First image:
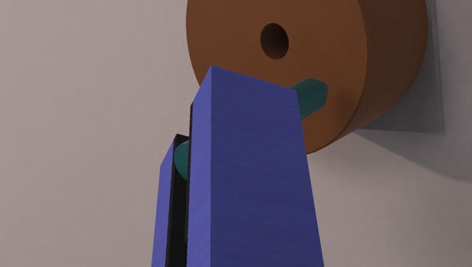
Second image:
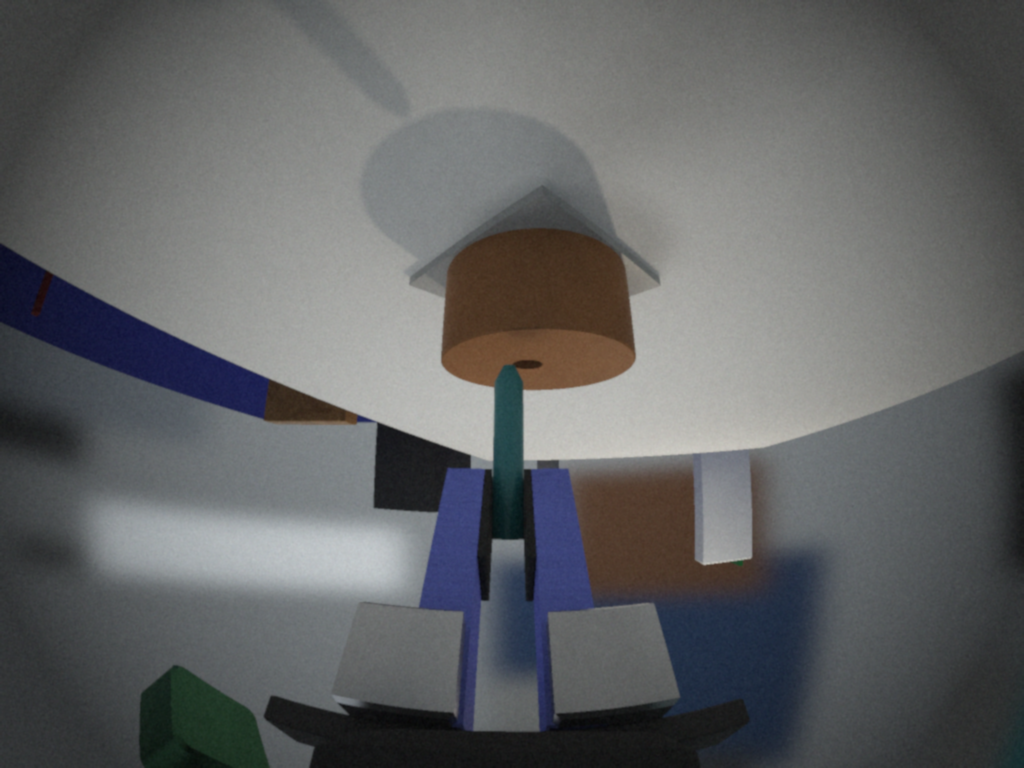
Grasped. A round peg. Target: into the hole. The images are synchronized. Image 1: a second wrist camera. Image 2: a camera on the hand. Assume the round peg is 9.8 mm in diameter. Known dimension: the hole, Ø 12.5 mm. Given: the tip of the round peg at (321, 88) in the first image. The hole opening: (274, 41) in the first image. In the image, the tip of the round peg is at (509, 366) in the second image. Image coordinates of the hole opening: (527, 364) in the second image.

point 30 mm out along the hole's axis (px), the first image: (210, 59)
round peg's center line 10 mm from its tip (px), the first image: (304, 98)
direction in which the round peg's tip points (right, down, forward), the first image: [0.62, -0.35, 0.70]
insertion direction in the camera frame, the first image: [0.68, -0.29, 0.67]
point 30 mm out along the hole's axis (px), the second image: (528, 437)
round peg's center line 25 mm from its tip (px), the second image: (508, 439)
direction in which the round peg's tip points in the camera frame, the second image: [0.01, -0.94, 0.34]
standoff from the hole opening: 9.4 mm
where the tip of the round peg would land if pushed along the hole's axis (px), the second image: (509, 341)
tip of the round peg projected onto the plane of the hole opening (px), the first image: (339, 81)

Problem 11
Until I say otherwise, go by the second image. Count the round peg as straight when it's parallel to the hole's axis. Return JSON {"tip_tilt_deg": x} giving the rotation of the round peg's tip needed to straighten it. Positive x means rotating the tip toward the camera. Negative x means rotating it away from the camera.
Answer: {"tip_tilt_deg": 5}

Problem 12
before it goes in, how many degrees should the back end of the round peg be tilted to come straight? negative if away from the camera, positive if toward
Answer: -5°

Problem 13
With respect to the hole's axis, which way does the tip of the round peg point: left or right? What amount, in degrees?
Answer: 0°

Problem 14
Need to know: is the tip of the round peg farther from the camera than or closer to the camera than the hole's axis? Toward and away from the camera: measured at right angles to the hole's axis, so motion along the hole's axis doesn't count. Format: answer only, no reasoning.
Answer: closer

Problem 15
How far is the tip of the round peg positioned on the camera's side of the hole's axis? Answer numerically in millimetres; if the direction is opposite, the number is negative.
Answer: 26.6
